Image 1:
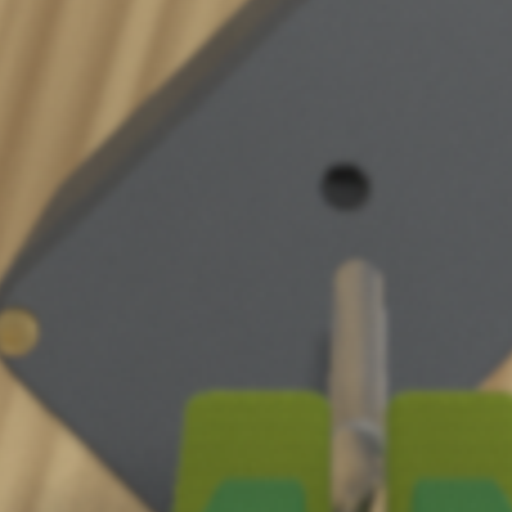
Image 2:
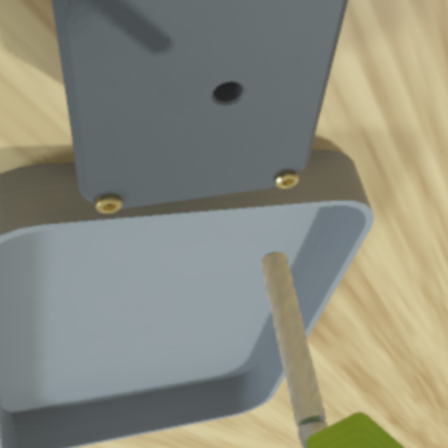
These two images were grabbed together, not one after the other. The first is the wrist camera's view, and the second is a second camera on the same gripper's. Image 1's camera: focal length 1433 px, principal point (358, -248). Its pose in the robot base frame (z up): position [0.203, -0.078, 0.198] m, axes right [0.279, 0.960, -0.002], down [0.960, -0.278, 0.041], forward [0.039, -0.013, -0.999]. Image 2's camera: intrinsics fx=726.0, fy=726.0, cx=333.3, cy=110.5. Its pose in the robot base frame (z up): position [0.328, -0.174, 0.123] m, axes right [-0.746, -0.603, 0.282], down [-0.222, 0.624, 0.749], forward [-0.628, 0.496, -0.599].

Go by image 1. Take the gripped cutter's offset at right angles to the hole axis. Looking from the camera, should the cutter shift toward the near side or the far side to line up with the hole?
Far side
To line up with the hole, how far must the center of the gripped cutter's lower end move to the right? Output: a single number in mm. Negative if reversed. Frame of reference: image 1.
-1.7
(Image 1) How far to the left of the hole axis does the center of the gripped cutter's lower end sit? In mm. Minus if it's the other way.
-1.7
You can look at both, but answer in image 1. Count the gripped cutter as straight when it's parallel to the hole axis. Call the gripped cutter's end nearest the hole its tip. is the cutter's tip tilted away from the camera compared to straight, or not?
no
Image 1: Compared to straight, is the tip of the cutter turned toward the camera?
Yes
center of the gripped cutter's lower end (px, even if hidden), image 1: (358, 281)
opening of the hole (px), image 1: (343, 188)
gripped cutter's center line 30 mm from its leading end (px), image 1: (358, 471)
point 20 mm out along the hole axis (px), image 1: (341, 255)
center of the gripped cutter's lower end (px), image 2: (273, 257)
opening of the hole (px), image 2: (228, 93)
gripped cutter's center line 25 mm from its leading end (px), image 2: (308, 407)
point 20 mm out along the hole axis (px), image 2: (251, 179)
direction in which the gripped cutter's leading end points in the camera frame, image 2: [-0.25, -0.73, 0.64]
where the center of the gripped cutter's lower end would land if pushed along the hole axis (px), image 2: (232, 105)
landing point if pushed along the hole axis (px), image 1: (358, 162)
